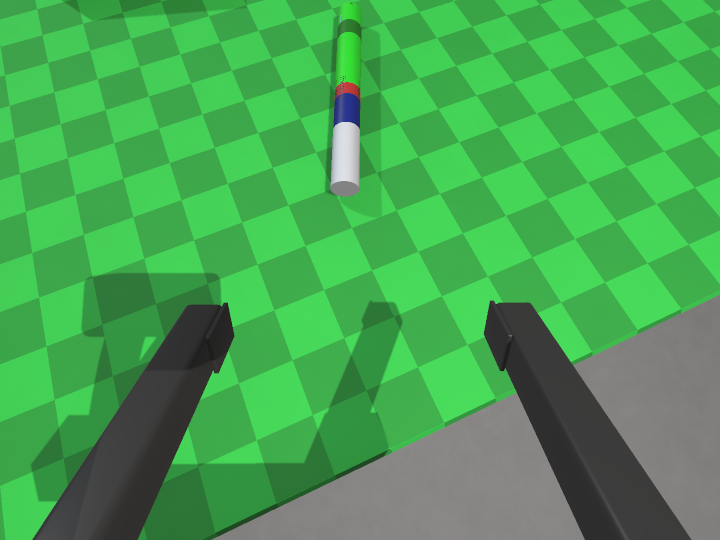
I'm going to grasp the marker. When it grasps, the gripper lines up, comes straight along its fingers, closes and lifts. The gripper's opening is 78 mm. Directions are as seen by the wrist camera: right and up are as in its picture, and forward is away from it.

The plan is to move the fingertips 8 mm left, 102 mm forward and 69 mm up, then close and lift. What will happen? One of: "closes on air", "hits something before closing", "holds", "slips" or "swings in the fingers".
holds

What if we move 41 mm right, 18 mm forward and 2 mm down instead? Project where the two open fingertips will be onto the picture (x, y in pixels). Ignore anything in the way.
(365, 319) and (587, 317)

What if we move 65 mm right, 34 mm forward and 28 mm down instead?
(424, 379) and (622, 377)
